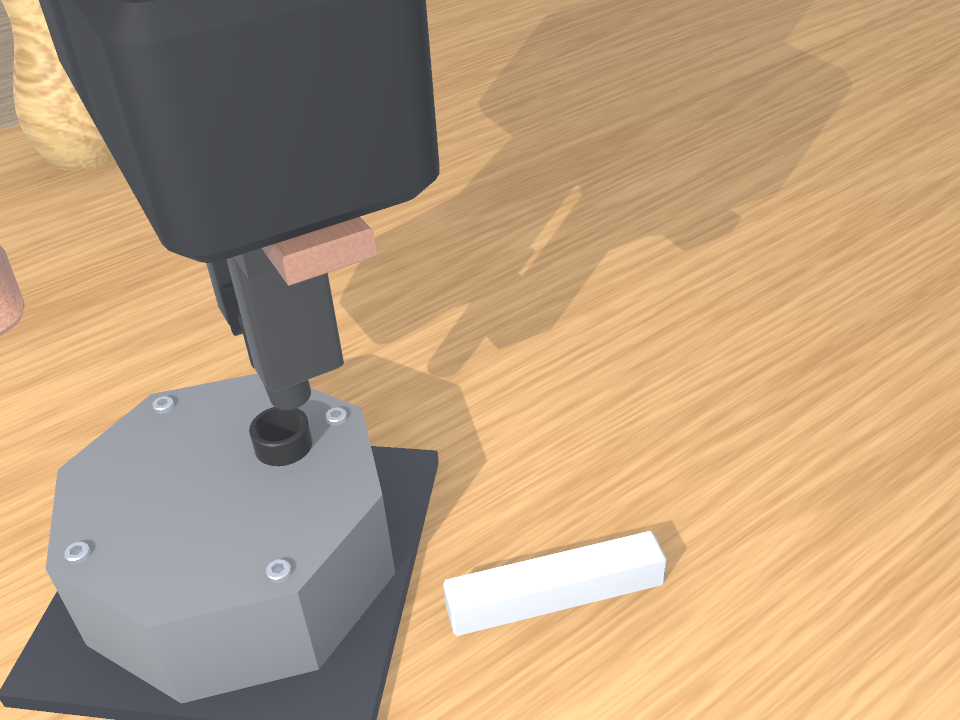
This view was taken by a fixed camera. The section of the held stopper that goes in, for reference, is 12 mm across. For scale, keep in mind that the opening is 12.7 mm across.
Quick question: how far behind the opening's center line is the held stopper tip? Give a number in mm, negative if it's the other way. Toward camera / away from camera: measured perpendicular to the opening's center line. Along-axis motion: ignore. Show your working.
Leading end at (290, 395), opening at (278, 424)
Gap along the axis ≈ 8.5 mm
Pushed straight in, it lands at (296, 418)
Its miss has a component of 1.5 px away from the viewer
Scale that way ≈ 2.49 px/mm
Offset = 1.5 / 2.49 = 0.6 mm
Answer: 0.6
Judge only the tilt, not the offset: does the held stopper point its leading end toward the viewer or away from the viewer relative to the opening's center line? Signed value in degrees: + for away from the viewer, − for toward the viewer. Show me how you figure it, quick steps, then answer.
Leading end at (290, 395)
10 mm back along its center line: (282, 368)
If it were straight, that would be at (283, 366)
The difference has a component of 1.5 px toward the viewer
At about 2.44 px/mm, that's 1.5 / 2.44 = 0.6 mm
Its rear end leans asin(0.6 / 10) = 3° that way, so its leading end points away from the viewer
Answer: 3
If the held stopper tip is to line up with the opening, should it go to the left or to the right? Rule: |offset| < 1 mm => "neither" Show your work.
Leading end at (290, 395), opening at (278, 424)
Gap along the axis ≈ 8.5 mm
Pushed straight in, it lands at (296, 418)
Its miss has a component of 18.6 px to the right
Scale that way ≈ 3.82 px/mm
Offset = 18.6 / 3.82 = 4.9 mm
Answer: Left
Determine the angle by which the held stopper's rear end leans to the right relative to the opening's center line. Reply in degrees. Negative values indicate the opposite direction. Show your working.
Leading end at (290, 395)
10 mm back along its center line: (282, 368)
If it were straight, that would be at (283, 366)
The difference has a component of 2.3 px to the left
At about 3.99 px/mm, that's 2.3 / 3.99 = 0.6 mm
Its rear end leans asin(0.6 / 10) = 3° that way, so its leading end points to the right
Answer: -3
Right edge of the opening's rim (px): (301, 418)
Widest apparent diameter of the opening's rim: 48 px
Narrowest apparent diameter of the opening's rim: 32 px
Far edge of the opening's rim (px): (274, 409)
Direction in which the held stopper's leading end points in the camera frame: [0.08, 0.72, 0.69]
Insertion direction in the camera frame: [0.05, 0.77, 0.64]
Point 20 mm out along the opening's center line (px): (264, 367)
